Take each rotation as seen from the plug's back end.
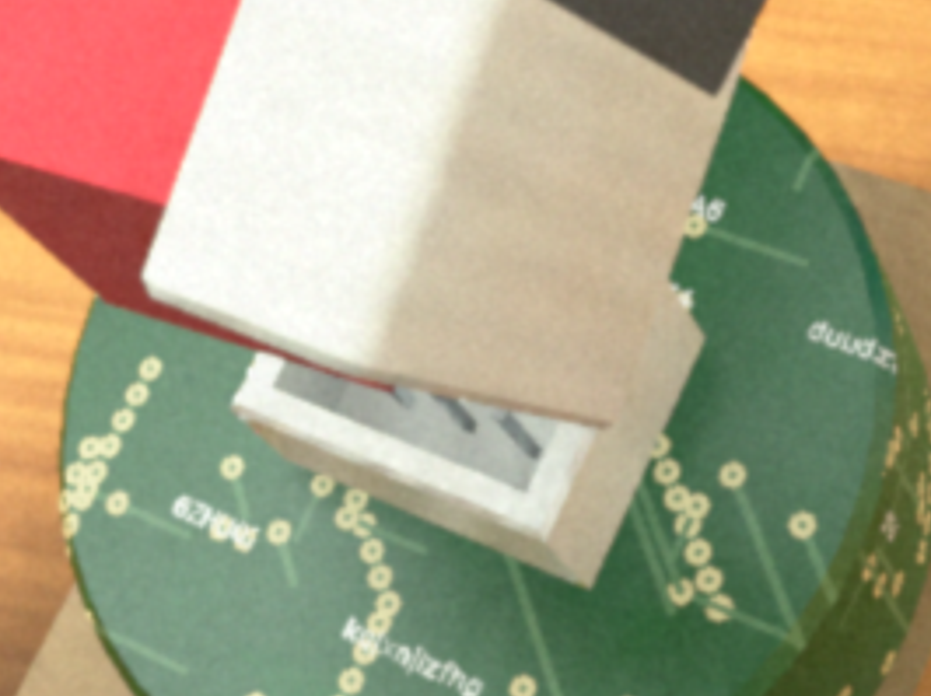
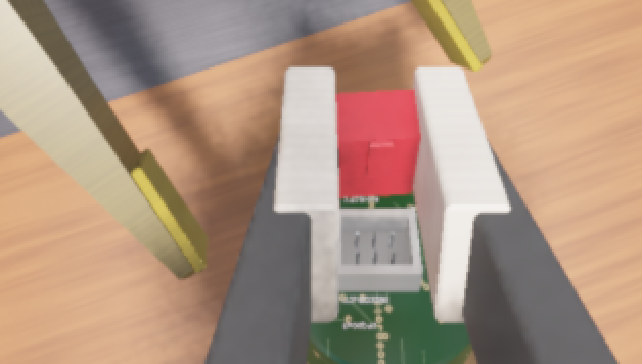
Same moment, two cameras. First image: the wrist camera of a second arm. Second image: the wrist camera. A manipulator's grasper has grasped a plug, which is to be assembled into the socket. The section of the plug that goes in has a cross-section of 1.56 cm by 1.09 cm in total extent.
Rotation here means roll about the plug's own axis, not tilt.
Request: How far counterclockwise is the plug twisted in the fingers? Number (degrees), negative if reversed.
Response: 4.0
